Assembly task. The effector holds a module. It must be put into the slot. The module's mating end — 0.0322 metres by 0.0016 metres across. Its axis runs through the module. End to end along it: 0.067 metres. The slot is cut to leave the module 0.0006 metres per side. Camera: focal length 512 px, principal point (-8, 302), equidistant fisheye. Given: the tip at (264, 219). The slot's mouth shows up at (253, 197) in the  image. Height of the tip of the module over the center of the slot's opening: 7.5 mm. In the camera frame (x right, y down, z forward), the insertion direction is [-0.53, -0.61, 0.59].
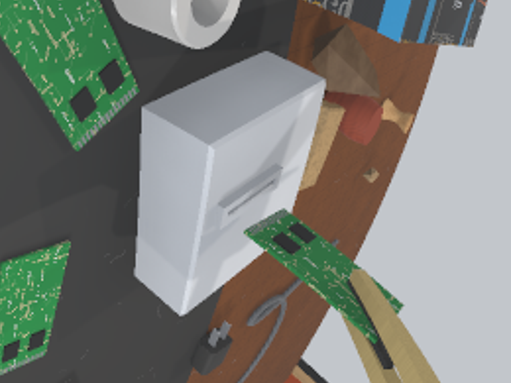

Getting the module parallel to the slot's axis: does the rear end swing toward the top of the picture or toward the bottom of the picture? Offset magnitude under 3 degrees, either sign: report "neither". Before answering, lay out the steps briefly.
Tip at (264, 219)
30 mm back along its center line: (320, 263)
If it were straight, that would be at (321, 262)
The difference has a component of 1.4 px toward the bottom of the picture
At about 2.5 px/mm, that's 1.4 / 2.5 = 0.6 mm
Its rear end leans asin(0.6 / 30) = 1° that way, so its tip points toward the top of the picture
So: neither

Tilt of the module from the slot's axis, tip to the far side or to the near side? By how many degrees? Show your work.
If it were straight, the module would be seen about 71° from end-on
It's seen about 72° from end-on
Its rear end leans 72 - 71 = 1° to the far side, so its tip points to the near side
So: Near side, 1 degree

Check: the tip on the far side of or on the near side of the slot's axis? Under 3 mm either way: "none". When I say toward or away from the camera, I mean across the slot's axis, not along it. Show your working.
Tip at (264, 219), slot at (253, 197)
Gap along the axis ≈ 7.5 mm
Pushed straight in, it lands at (250, 210)
Its miss has a component of 4.5 px to the far side
Scale that way ≈ 0.86 px/mm
Offset = 4.5 / 0.86 = 5.2 mm
So: Far side

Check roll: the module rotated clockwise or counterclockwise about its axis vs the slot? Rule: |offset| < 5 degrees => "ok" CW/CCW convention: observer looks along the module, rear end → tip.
Clockwise
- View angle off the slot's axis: 69 degrees
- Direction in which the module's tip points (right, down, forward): [-0.54, -0.62, 0.57]
